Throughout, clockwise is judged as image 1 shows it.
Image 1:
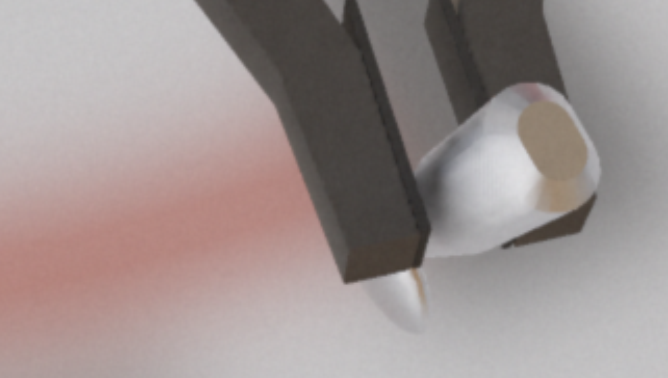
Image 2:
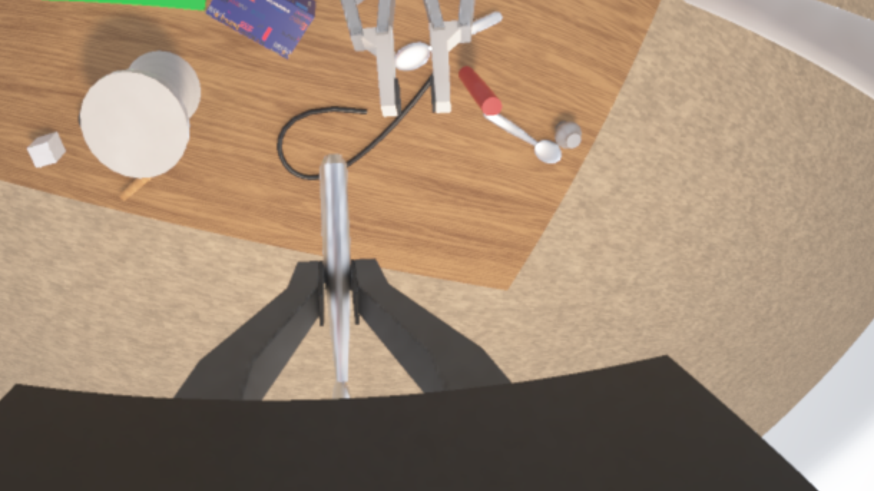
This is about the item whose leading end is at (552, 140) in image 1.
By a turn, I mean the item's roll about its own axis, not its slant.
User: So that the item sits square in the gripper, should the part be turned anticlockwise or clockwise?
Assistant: clockwise
